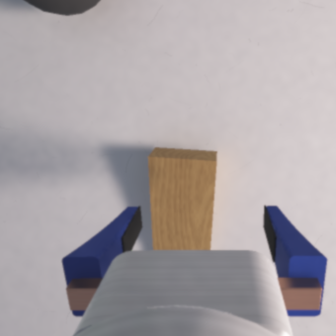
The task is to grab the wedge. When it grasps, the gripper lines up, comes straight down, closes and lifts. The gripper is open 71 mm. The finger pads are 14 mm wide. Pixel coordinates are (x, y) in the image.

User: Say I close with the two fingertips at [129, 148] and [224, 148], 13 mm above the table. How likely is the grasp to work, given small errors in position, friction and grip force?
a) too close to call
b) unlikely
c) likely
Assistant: a
